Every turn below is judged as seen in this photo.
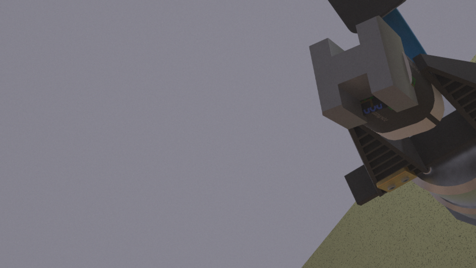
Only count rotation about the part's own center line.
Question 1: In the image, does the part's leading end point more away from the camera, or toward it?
Toward

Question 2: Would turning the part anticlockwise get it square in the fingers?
Yes
